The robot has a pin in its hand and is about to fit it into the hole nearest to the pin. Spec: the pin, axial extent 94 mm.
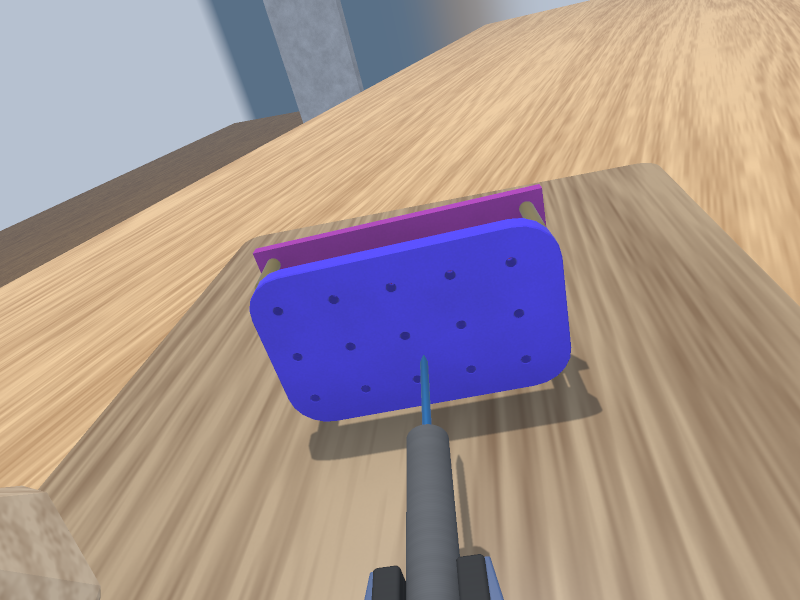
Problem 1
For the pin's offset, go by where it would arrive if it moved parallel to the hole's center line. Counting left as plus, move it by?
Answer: 6.0 mm
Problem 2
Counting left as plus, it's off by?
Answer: -6.0 mm
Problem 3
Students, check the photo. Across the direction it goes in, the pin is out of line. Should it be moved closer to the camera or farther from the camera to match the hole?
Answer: Farther
